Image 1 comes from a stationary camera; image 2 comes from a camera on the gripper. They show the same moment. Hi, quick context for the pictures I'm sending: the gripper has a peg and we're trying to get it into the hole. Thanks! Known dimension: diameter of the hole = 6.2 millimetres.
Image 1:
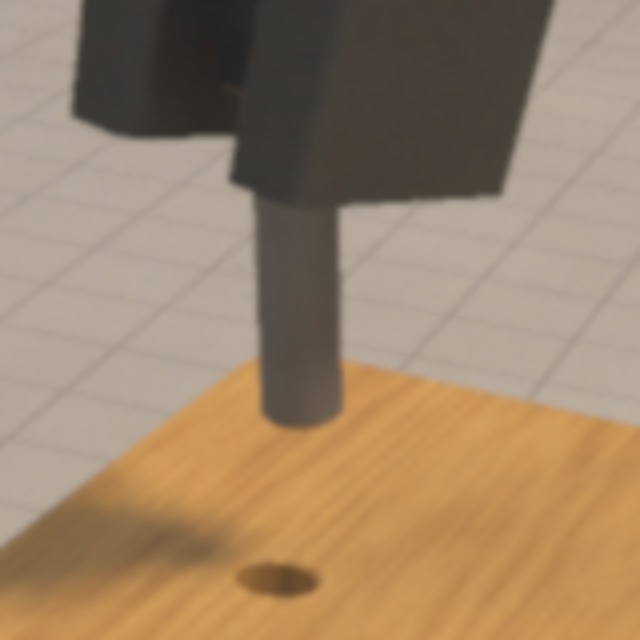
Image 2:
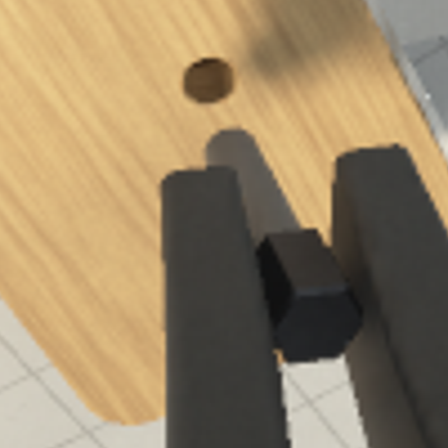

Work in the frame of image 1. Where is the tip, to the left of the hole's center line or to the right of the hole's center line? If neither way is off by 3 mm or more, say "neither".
neither

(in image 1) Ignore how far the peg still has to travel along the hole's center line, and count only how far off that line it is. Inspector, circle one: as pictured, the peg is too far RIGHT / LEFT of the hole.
Right

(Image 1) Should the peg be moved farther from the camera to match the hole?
No

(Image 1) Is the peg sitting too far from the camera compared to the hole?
Yes
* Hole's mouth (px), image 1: (276, 576)
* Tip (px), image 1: (302, 416)
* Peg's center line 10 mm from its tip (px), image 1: (298, 281)
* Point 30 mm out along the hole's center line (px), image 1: (317, 176)
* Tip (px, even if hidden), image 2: (229, 149)
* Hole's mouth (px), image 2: (209, 82)
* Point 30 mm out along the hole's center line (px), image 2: (250, 238)
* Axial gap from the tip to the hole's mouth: 1.21 cm
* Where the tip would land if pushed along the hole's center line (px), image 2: (214, 91)
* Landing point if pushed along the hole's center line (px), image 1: (285, 570)

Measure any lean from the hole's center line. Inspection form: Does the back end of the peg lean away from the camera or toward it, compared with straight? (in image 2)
The back end leans 4° toward the camera.

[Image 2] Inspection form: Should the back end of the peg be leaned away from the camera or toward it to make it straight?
The back end should be leaned 4° away from the camera.
